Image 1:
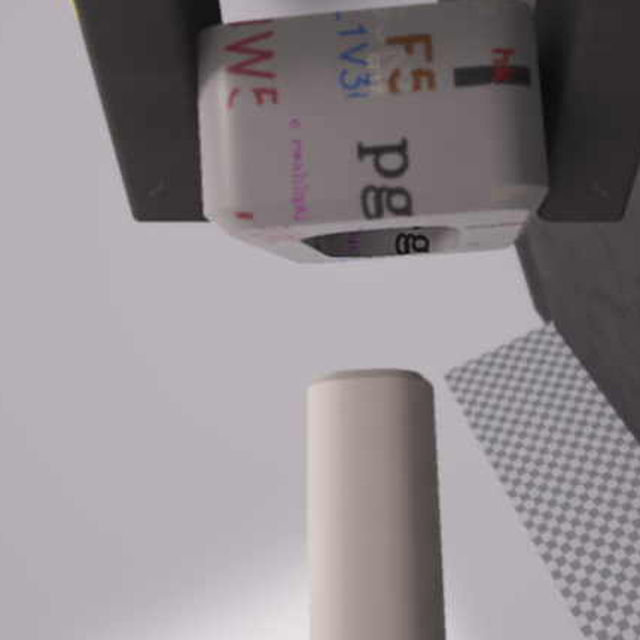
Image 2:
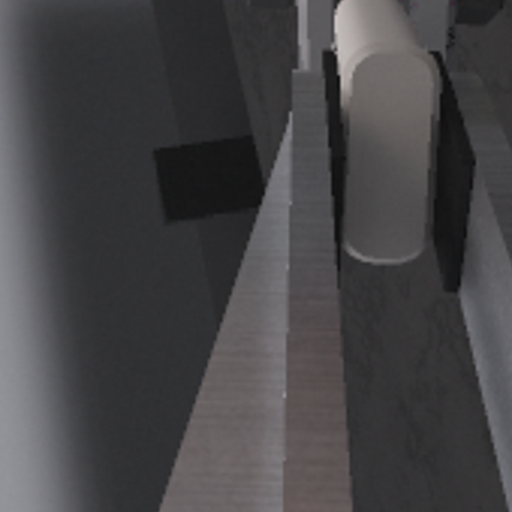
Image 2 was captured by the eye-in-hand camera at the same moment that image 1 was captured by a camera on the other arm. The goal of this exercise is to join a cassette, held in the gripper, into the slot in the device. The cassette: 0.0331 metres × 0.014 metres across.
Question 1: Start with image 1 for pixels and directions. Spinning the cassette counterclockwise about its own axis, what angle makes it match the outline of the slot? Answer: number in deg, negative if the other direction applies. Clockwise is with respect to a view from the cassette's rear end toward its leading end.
3
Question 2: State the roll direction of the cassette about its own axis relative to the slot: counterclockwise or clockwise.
clockwise
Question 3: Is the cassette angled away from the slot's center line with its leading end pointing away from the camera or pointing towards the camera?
away
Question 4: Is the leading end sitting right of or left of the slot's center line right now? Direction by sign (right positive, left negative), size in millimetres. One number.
-3
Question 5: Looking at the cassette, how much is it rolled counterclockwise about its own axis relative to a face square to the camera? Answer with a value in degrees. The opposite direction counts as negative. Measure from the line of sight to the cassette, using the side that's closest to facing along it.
2
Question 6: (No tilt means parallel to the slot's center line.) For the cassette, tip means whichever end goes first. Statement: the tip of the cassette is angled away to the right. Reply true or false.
true
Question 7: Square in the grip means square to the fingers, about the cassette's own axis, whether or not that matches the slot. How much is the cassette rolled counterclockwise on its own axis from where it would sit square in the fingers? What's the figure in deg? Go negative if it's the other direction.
0
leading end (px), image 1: (374, 396)
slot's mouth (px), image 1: (387, 244)
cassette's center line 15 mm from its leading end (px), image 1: (378, 525)
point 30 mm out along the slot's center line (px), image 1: (405, 492)
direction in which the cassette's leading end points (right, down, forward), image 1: [-0.02, -0.93, 0.36]
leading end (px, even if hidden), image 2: (367, 70)
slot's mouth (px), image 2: (374, 33)
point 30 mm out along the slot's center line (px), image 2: (386, 97)
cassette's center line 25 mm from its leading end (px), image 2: (374, 100)
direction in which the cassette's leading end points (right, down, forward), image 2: [0.05, -0.20, 0.98]
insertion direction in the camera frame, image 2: [0.02, -0.44, 0.90]
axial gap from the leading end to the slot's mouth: 18 mm
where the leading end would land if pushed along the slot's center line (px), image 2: (361, 33)
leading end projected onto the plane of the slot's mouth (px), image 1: (364, 245)
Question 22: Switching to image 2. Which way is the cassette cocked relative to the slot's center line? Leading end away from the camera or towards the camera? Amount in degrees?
15 deg away
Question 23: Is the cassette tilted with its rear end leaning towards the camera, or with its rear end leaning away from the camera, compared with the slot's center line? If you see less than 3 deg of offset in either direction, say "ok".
towards
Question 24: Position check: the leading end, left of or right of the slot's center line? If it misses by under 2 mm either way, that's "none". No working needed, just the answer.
left
